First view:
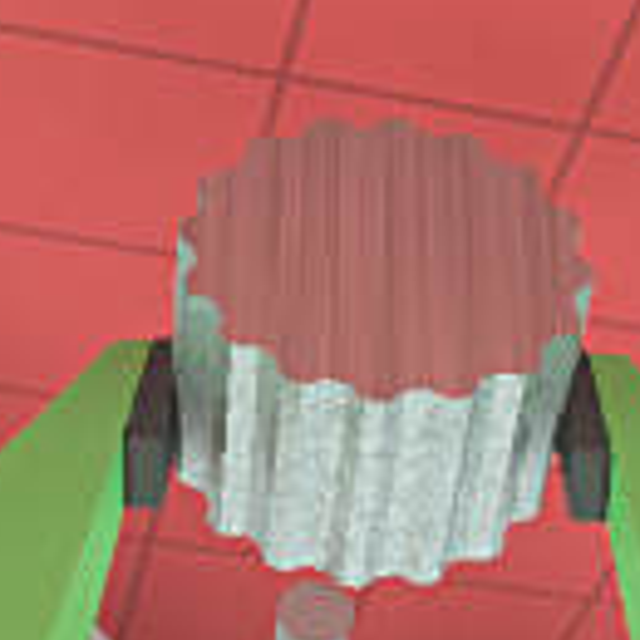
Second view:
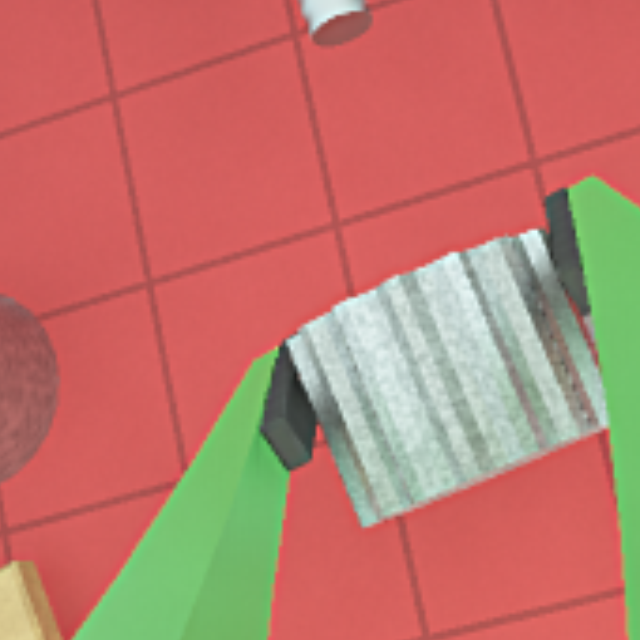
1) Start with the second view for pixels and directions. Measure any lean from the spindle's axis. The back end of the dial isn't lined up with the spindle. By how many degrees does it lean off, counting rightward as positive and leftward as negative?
+1.9°

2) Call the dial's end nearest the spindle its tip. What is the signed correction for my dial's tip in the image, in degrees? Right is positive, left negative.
1.9°

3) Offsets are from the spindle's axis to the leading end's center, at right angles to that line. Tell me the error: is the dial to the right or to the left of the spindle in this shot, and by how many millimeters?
To the left, 1.5 millimeters

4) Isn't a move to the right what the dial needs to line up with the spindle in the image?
Yes

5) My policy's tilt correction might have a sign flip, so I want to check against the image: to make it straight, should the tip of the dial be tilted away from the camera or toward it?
The tip should be tilted away from the camera.

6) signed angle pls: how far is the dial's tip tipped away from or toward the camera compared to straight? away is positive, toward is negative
-9.0°

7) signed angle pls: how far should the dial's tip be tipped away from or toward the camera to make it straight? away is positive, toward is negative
+9.0°
